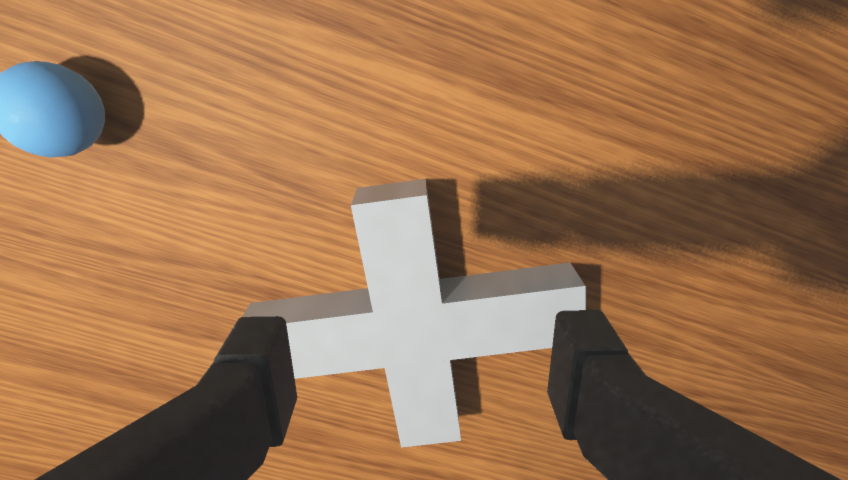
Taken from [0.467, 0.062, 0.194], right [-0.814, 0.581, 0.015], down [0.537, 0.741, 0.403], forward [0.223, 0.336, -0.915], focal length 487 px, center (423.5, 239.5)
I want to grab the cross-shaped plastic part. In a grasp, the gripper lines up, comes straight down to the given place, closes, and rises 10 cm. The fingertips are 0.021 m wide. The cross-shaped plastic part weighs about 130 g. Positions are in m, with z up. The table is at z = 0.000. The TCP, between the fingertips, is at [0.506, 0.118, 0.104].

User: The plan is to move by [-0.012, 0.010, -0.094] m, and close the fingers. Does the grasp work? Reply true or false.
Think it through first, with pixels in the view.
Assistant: Open fingertips: [386, 215] and [530, 212]
Their height above the table: 0.011 m
Way in: a finger hits the cross-shaped plastic part at [360, 250].
Answer: false

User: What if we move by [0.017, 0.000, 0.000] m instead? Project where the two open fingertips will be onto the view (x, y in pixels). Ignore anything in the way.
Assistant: [235, 395] and [485, 390]

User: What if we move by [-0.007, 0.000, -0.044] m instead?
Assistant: [344, 256] and [534, 253]

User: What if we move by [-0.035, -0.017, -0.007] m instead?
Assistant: [369, 203] and [644, 198]

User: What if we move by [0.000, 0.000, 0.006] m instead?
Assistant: [287, 377] and [558, 372]

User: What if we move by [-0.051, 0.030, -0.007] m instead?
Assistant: [547, 320] and [793, 315]

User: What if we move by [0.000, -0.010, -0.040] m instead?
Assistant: [301, 251] and [499, 247]

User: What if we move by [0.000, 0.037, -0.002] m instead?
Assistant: [391, 450] and [620, 445]
